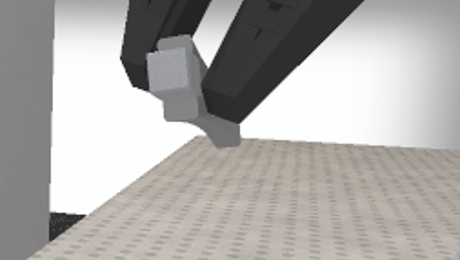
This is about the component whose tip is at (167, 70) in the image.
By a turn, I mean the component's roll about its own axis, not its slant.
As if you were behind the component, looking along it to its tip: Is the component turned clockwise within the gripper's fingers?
yes

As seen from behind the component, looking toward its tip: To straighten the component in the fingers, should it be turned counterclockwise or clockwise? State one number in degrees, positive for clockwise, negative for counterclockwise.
-27

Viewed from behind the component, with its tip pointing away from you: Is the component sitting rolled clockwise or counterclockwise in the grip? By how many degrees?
27 degrees clockwise
